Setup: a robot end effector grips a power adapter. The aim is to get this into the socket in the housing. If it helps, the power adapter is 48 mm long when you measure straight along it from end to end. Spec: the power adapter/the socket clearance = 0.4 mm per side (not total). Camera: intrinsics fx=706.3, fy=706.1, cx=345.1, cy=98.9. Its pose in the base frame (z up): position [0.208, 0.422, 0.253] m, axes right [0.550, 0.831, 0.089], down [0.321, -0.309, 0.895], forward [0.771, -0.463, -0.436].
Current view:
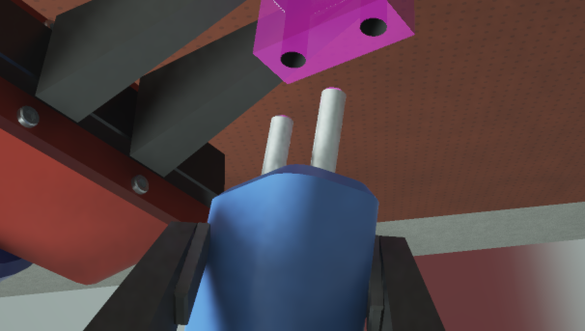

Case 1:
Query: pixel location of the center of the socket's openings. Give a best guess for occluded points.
(332, 44)

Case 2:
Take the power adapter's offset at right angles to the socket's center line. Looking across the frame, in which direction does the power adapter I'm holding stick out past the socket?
To the left.

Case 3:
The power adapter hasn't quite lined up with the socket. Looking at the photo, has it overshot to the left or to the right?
It has overshot to the left.

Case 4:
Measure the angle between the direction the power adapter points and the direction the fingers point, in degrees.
43.7

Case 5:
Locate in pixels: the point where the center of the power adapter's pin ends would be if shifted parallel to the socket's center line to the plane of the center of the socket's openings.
(312, 54)

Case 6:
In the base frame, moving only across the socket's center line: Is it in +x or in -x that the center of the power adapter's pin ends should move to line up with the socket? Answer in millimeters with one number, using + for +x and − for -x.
-0.4

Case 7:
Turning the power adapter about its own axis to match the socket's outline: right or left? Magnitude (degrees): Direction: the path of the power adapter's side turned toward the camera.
22.0 degrees right

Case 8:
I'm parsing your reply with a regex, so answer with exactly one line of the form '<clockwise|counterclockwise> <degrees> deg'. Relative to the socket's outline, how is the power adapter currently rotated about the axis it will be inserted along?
counterclockwise 22.0 deg

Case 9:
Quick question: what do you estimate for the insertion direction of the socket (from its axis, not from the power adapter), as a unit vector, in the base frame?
[0.23, 0.00, -0.97]

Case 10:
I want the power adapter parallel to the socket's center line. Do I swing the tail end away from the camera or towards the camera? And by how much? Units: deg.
13.4 degrees towards

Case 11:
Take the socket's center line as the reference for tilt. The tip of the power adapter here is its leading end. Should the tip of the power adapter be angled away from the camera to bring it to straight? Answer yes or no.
yes

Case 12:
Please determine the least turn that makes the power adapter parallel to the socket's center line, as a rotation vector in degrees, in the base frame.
[-11, -8, -3]

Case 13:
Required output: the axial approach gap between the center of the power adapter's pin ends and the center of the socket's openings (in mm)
12.9

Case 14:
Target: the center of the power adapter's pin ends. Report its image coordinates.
(307, 105)

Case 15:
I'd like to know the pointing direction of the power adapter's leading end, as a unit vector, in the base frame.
[0.09, 0.20, -0.98]

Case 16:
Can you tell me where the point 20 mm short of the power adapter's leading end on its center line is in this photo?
(290, 207)

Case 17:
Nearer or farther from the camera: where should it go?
nearer

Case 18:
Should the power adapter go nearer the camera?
Yes

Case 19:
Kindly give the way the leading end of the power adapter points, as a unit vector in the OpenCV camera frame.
[0.13, -0.91, 0.40]

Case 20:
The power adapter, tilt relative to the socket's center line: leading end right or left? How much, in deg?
4.1 degrees right

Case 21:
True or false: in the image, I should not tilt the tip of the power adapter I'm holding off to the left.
False

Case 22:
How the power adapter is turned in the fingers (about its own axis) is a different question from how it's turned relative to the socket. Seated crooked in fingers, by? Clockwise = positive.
+30.4°
